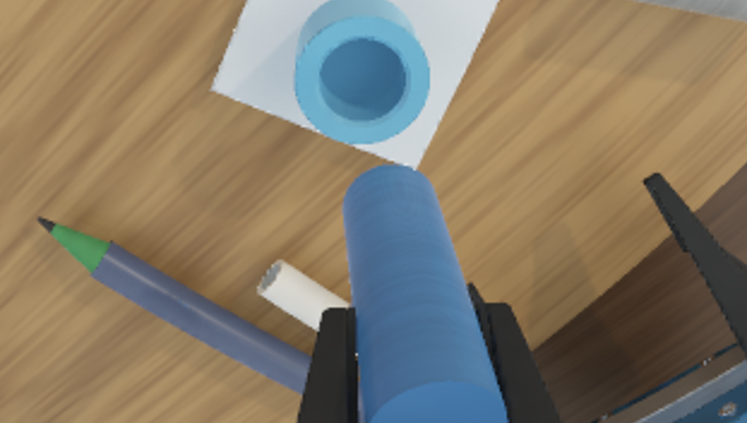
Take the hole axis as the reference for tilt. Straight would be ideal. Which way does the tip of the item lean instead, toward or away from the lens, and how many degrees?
Toward the lens, 2°
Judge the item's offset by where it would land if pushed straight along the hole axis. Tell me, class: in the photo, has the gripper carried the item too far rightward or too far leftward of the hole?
It has carried it too far rightward.
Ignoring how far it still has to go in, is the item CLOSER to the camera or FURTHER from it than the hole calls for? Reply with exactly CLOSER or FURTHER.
FURTHER
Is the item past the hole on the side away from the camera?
Yes
